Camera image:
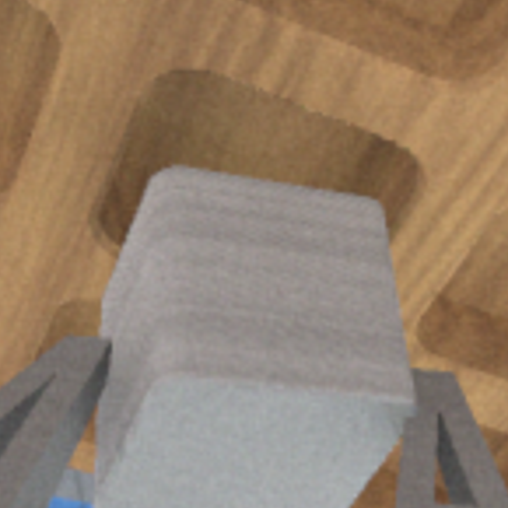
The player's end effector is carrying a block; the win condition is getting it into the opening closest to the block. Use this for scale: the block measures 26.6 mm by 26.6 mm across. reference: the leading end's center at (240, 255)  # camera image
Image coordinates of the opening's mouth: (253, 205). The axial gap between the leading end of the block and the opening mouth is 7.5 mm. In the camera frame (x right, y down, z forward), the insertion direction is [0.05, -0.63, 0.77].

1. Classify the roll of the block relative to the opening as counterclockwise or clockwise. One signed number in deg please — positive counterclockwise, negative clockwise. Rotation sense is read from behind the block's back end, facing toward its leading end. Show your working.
Across its leading end, its midline runs from (128, 239) to (345, 270)
Matched to the opening, that would run from (129, 237) to (343, 272)
So it's rolled about 2° counterclockwise
So: 2
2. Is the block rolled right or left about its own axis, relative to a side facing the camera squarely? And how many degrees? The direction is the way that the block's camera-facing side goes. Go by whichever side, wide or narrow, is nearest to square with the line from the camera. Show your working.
Across its leading end, its midline runs from (128, 239) to (345, 270)
Square to the camera, that would run from (125, 265) to (352, 246)
So it's rolled about 20° right
So: 20 degrees right
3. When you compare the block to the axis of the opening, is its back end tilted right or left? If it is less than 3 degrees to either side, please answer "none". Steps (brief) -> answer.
Leading end at (240, 255)
20 mm back along its center line: (250, 408)
If it were straight, that would be at (208, 401)
The difference has a component of 42.5 px right
At about 9.81 px/mm, that's 42.5 / 9.81 = 4.3 mm
Its back end leans asin(4.3 / 20) = 12° that way, so its leading end points left
So: Right
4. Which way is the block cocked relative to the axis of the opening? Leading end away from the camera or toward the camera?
Toward
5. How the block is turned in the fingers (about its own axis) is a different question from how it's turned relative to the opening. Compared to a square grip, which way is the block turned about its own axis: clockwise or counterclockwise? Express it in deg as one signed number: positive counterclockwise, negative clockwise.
-20
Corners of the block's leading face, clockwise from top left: (160, 162), (386, 200), (308, 333), (100, 308)
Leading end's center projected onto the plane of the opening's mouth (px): (251, 208)
